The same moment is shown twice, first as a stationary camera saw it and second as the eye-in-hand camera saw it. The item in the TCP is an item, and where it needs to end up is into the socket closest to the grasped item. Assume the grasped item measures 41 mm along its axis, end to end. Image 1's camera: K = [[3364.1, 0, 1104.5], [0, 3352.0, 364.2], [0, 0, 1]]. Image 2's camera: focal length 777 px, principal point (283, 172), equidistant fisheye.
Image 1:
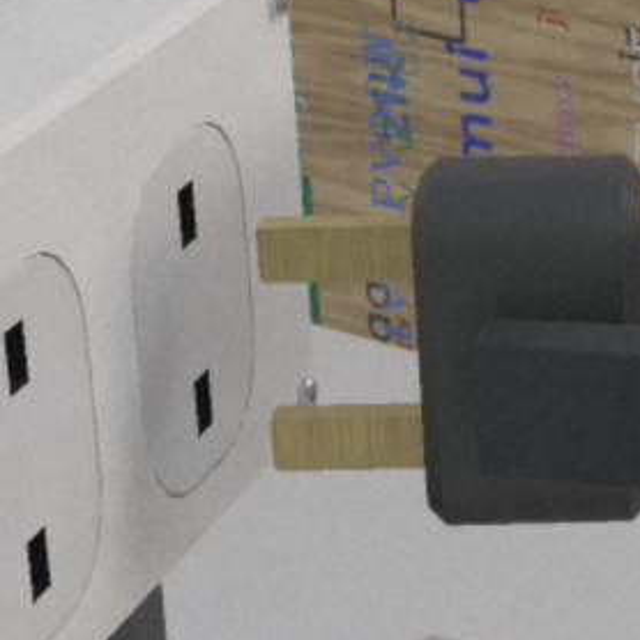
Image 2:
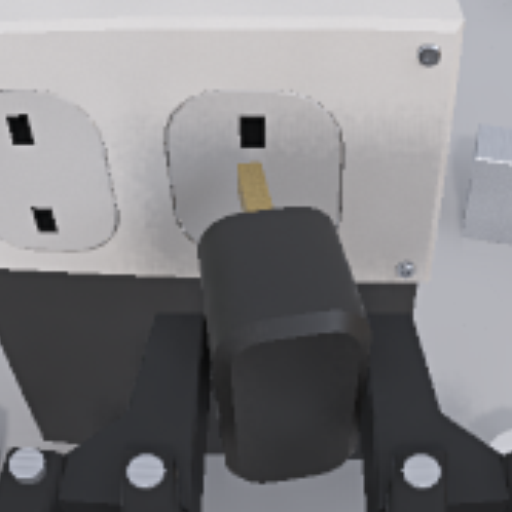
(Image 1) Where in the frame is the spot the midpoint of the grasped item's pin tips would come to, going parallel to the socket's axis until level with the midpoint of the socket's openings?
(197, 340)

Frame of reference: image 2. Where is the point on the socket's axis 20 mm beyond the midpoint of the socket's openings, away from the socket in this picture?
(245, 259)

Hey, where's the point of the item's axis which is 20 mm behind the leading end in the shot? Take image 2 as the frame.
(269, 308)

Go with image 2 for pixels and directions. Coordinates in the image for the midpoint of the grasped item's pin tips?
(250, 224)

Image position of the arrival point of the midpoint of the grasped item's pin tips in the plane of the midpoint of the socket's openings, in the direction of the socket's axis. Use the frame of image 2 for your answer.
(254, 196)

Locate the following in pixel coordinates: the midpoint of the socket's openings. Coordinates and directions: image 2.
(255, 181)

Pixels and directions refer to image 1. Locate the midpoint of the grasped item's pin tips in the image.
(266, 345)

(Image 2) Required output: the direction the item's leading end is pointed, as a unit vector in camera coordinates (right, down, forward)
[-0.18, -0.61, 0.77]

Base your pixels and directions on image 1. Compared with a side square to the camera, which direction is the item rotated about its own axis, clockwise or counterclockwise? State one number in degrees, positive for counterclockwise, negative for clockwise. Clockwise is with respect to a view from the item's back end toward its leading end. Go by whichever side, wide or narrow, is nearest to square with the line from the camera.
20

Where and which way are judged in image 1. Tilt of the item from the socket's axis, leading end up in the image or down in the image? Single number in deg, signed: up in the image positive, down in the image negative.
-5

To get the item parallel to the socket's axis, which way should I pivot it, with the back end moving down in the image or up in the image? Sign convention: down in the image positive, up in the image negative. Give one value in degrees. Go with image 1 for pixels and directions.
5

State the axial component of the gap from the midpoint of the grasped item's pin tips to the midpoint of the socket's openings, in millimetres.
7.9

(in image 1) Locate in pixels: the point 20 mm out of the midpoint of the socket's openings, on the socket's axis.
(372, 321)

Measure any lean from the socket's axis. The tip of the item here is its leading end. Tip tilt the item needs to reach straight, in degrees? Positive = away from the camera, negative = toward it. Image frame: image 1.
+12°

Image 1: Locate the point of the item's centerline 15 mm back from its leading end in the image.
(406, 342)

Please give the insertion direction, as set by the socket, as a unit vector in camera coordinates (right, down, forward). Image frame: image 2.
[0.05, -0.62, 0.78]

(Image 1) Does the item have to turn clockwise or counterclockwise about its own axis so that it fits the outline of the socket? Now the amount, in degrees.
1° counterclockwise

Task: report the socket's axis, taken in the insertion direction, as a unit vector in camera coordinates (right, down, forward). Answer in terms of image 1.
[-0.99, -0.07, 0.12]

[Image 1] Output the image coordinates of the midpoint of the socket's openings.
(195, 309)

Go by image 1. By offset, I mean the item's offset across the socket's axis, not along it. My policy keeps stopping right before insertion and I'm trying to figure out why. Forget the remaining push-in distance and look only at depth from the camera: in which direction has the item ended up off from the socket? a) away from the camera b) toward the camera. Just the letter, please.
a

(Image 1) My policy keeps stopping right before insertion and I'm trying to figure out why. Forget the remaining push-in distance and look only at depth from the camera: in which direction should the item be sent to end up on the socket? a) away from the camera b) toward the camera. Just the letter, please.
b

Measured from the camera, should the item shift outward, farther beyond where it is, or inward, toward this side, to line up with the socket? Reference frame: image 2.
Inward

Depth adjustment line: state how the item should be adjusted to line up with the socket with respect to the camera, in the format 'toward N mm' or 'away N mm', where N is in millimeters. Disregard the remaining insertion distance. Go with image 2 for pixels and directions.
toward 3.5 mm
